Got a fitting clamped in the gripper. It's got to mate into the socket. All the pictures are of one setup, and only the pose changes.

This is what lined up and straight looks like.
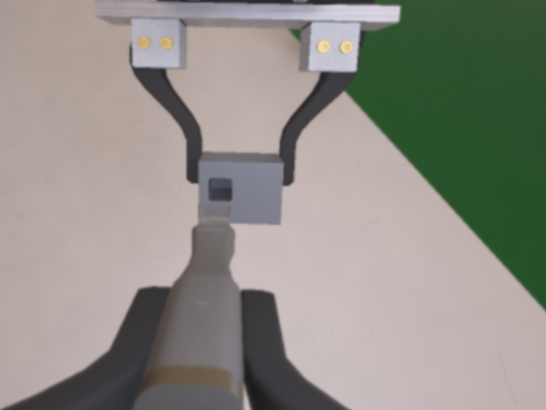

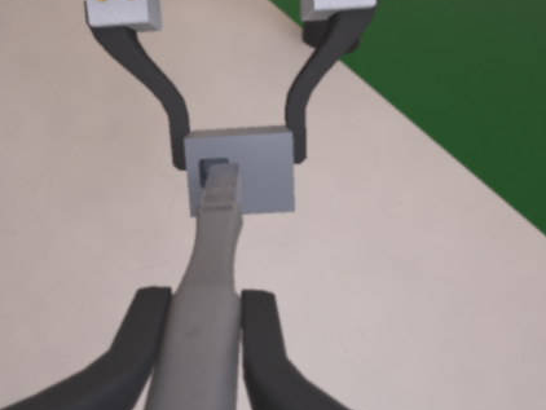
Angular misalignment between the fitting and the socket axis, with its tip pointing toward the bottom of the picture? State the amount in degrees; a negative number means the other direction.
-19
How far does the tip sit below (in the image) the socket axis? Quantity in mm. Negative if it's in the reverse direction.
-0.3
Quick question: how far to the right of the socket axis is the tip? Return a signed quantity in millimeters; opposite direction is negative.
+3.4
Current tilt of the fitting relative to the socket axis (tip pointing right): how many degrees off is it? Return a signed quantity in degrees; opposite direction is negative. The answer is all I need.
+4
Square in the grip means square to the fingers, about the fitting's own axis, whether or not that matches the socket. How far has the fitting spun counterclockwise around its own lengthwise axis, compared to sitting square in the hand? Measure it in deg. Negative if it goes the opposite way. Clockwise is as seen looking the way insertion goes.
+9
